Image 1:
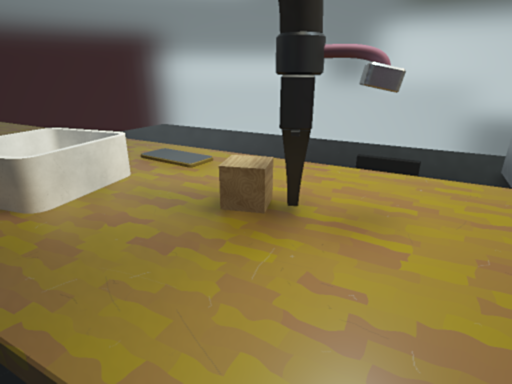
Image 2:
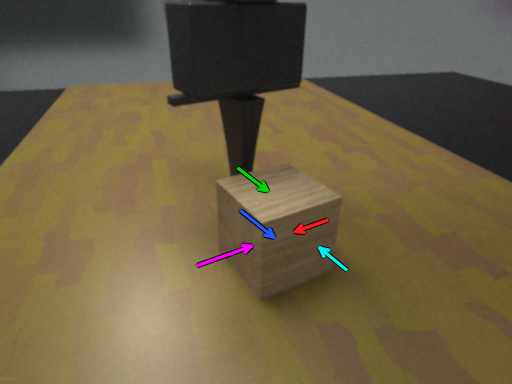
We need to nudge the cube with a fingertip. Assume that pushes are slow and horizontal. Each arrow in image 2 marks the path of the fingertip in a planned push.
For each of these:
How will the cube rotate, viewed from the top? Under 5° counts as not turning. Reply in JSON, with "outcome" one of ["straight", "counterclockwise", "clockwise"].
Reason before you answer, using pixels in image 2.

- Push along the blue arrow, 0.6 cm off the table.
Center of mass: [274, 226]
Path: [241, 210] to [273, 237]
Looking along the push, its line passes 1.2 cm left of the center of mass.
Pushing on the left turns it clockwise.
Answer: {"outcome": "clockwise"}
